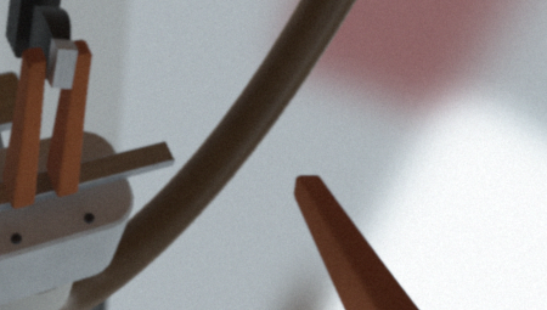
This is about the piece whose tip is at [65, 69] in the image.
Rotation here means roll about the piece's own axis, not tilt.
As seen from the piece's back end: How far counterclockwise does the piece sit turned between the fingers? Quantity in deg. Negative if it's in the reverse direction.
13
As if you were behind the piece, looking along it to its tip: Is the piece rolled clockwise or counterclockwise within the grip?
Counterclockwise
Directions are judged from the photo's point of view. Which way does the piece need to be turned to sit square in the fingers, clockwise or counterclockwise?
Counterclockwise
